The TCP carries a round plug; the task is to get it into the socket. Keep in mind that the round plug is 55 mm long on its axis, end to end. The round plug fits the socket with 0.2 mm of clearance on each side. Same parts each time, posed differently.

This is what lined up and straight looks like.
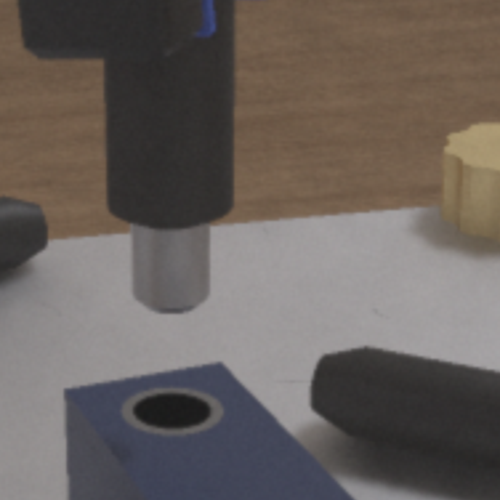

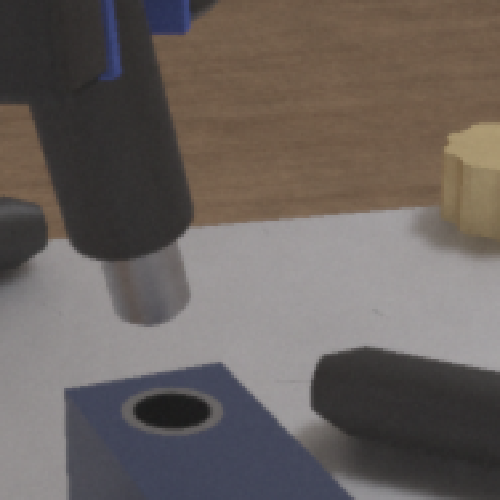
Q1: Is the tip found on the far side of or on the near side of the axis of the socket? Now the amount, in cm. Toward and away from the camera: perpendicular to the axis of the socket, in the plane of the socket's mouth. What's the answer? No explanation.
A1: Near side, 0.4 cm
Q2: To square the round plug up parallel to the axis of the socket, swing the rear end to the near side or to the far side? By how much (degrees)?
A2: Far side, 12°

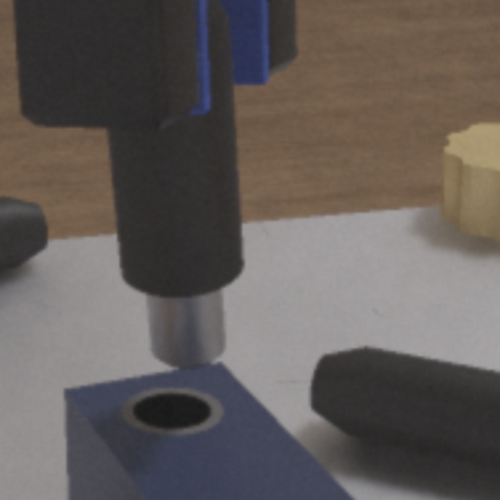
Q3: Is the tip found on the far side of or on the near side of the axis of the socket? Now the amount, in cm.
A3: Far side, 0.5 cm
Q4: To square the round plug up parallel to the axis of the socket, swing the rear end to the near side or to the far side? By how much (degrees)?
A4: Far side, 6°

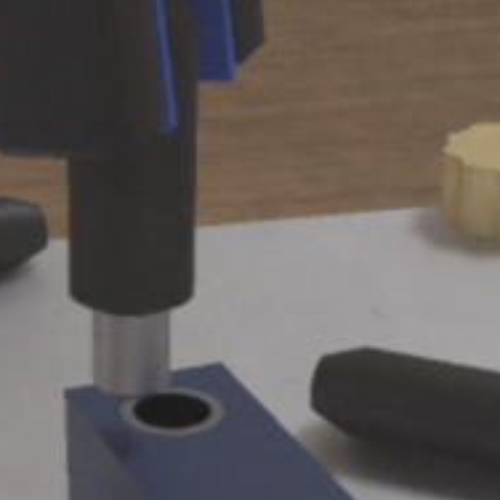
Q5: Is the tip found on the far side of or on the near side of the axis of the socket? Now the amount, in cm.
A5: Near side, 0.5 cm
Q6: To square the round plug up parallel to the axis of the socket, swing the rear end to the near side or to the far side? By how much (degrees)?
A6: Near side, 2°

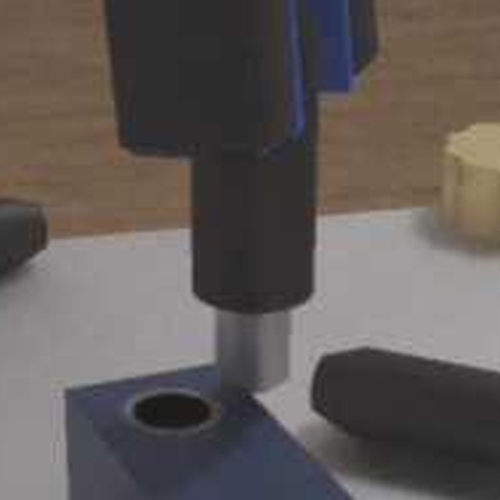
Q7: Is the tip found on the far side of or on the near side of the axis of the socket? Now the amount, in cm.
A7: Far side, 0.6 cm
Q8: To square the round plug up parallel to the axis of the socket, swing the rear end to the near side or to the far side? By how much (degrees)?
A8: 0°

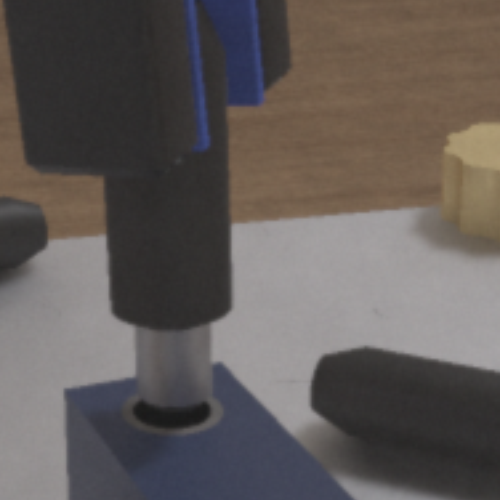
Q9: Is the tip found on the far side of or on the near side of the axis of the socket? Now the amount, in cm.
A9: Far side, 0.1 cm
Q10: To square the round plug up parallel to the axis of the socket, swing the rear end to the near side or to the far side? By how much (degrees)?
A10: Near side, 3°

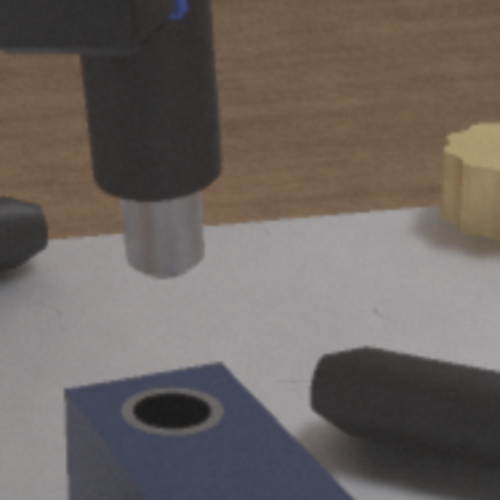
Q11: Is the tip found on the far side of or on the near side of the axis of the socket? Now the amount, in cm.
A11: Near side, 0.1 cm
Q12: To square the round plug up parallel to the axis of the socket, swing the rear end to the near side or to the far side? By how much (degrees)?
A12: Far side, 8°

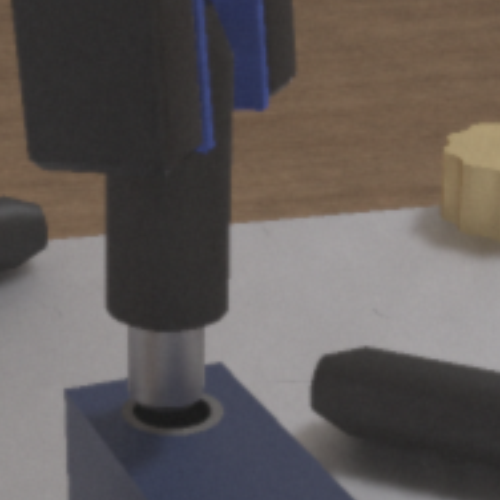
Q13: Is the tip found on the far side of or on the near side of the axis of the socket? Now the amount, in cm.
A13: Far side, 0.1 cm
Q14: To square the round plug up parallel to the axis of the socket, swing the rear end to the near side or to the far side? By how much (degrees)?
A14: Near side, 1°
